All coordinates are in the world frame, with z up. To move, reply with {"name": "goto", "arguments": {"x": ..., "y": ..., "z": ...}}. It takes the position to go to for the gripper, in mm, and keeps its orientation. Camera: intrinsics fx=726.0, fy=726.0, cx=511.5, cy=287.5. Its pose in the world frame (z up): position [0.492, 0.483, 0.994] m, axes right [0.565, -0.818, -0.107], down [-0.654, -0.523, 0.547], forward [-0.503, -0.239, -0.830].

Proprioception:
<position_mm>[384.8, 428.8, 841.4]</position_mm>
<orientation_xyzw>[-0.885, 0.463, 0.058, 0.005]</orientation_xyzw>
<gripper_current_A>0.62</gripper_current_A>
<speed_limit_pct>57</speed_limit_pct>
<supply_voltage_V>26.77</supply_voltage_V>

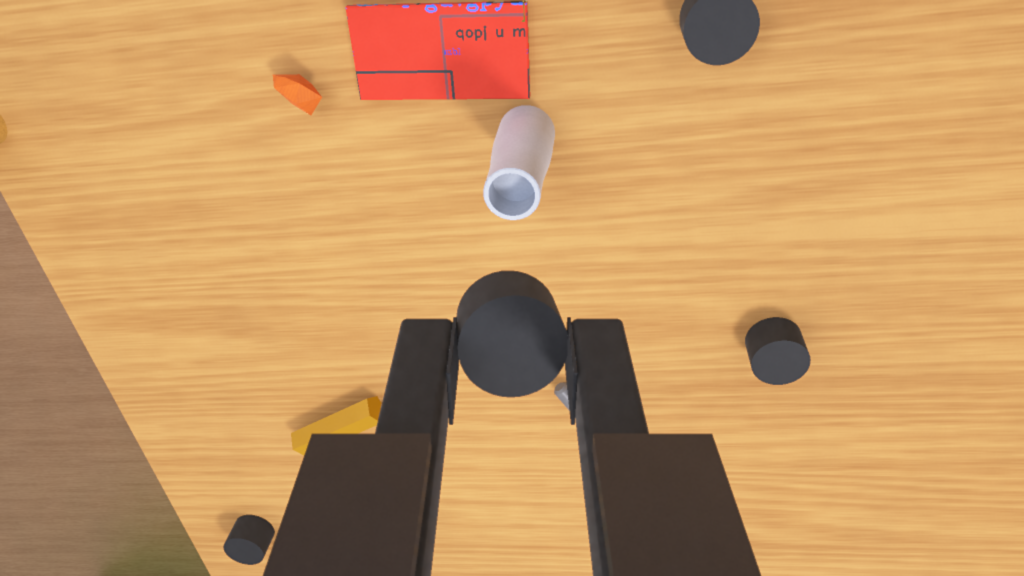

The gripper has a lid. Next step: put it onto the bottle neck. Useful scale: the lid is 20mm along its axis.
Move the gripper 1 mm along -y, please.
{"name": "goto", "arguments": {"x": 384.8, "y": 427.8, "z": 841.4}}

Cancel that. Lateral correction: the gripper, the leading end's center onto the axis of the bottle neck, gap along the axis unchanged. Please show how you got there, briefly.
Now at [384.8, 428.8, 841.4]
Move by [-7.9, 4.3, 0.0]
x: 384.8 - 7.9 = 376.9
y: 428.8 + 4.3 = 433.1
z: 841.4 + 0.0 = 841.4
Answer: {"name": "goto", "arguments": {"x": 376.9, "y": 433.1, "z": 841.4}}
